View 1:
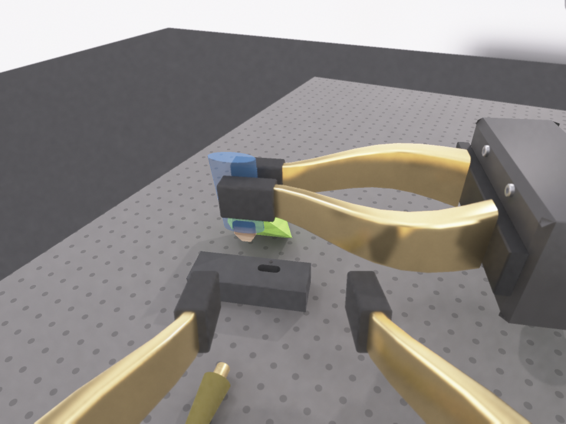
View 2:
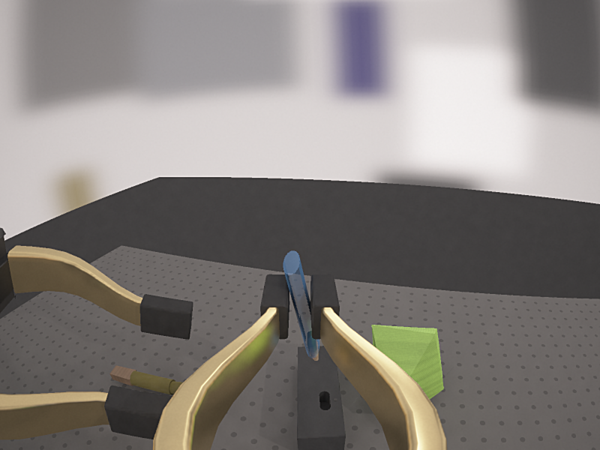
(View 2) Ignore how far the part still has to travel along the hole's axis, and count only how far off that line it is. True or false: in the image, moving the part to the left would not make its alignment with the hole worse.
False

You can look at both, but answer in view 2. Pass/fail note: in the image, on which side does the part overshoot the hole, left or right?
Left

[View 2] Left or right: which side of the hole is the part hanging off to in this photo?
left

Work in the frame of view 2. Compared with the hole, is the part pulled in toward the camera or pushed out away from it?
Pushed out

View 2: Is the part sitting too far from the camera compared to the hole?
Yes

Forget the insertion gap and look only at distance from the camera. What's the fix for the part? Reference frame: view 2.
Move it toward the camera.

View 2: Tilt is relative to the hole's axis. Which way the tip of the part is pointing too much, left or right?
It points too much to the right.
